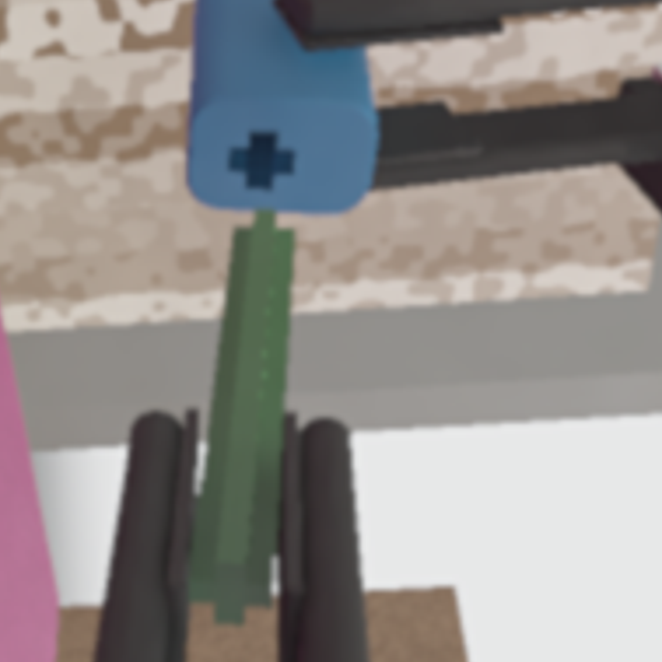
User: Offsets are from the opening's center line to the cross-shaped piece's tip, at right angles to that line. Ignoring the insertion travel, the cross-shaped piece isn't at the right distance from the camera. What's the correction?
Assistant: Move it farther from the camera.
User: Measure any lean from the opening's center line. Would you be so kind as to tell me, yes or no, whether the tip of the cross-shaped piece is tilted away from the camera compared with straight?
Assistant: Yes
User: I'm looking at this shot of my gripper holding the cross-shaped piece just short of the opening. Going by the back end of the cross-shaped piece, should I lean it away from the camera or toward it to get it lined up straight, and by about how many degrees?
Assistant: Away from the camera, 4°
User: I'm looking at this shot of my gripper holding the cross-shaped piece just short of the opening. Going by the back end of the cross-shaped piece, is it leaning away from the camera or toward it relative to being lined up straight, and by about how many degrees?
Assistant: Toward the camera, 4°
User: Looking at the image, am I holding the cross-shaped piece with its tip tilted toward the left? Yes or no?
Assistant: No
